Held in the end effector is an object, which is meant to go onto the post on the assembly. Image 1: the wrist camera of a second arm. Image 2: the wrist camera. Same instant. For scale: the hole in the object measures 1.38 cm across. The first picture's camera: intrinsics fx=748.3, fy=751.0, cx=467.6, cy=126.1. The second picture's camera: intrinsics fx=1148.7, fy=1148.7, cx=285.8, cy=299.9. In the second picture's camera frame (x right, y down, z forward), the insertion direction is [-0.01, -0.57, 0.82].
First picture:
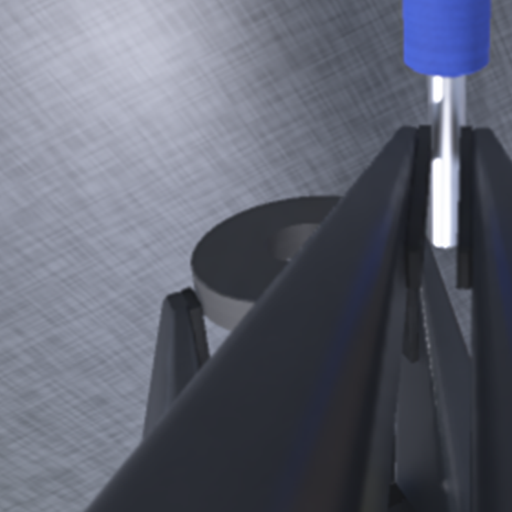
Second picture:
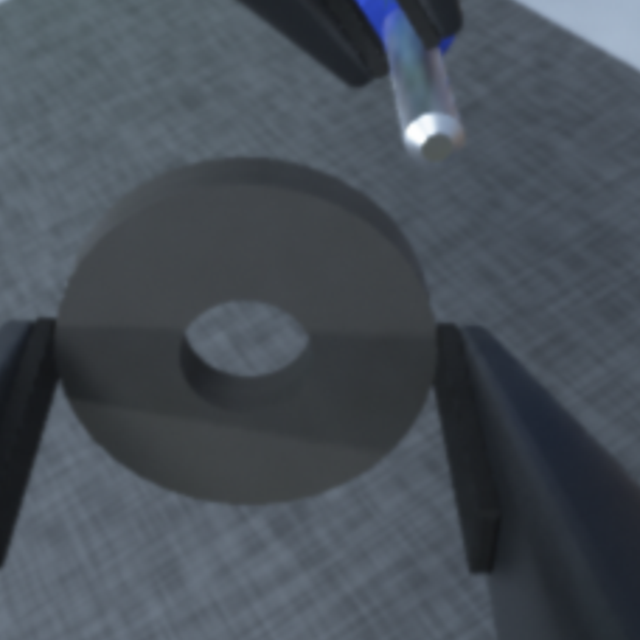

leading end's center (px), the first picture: (302, 241)
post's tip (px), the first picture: (445, 243)
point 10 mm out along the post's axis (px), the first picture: (445, 290)
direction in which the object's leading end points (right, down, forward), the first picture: [-0.01, -0.93, -0.35]
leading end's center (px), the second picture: (247, 323)
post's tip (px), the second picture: (436, 147)
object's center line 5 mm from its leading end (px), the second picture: (246, 348)
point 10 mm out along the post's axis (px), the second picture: (448, 195)
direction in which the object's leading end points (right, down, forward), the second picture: [0.00, -0.51, 0.86]
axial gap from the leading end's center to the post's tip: 3.9 mm
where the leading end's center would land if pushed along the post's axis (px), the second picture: (248, 302)
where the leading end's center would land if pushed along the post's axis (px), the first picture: (300, 223)
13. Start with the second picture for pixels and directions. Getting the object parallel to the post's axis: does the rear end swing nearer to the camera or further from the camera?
further
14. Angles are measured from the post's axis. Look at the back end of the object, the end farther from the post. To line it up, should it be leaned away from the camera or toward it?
Away
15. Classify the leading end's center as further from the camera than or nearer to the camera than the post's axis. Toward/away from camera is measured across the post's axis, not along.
further
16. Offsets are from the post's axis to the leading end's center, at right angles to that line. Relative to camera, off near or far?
Far
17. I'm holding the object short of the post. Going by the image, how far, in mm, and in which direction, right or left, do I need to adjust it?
21.3 mm, right
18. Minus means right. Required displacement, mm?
-21.3 mm
